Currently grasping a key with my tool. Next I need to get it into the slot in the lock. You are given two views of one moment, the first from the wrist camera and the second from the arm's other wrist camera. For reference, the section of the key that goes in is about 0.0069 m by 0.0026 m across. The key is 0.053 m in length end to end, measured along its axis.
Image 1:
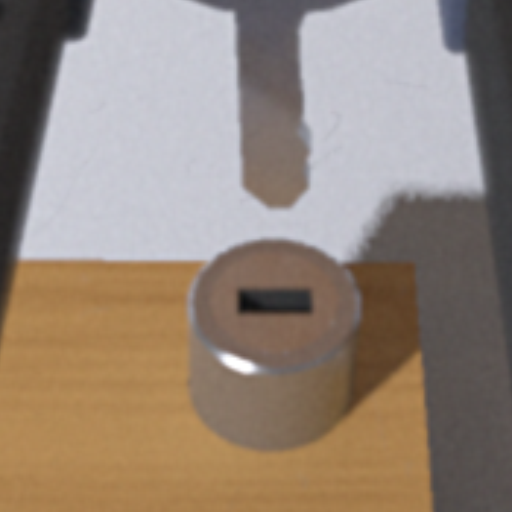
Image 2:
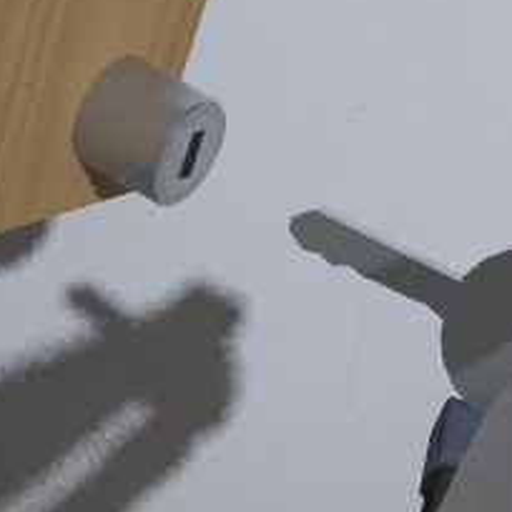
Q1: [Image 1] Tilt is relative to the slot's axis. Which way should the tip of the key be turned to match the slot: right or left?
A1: Left
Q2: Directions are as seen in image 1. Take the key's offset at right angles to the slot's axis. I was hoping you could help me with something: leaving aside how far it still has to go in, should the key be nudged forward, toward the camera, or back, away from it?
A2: back
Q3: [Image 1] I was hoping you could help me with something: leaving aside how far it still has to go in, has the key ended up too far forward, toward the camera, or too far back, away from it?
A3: forward
